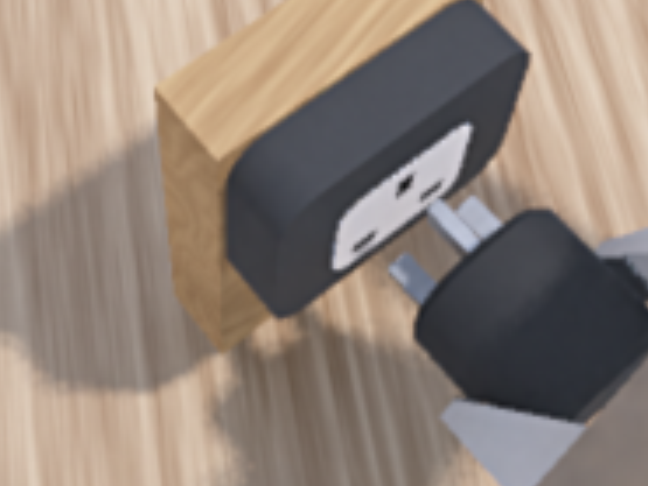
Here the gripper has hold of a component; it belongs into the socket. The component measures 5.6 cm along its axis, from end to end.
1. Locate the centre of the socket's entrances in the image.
(401, 199)
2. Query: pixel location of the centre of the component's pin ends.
(431, 219)
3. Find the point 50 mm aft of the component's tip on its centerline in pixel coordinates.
(582, 379)
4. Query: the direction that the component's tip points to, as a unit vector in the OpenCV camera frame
[-0.64, -0.65, 0.41]
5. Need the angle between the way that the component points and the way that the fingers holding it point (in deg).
64.6°
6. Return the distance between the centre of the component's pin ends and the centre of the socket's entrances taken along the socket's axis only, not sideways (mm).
9.1 mm
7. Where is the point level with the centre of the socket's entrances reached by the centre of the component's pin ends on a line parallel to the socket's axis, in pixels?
(406, 192)
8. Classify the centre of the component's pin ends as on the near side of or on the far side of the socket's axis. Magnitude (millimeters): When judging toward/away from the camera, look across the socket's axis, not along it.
Hard to tell from this view: somewhere between 13.0 mm to the near side and 0.0 mm. I'd look again from closer, or from another side.
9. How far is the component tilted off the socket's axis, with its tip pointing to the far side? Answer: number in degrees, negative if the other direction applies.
-0.3
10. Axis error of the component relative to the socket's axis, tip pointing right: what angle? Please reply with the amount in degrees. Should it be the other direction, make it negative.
-0.9
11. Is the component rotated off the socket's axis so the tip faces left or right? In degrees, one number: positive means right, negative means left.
-0.9
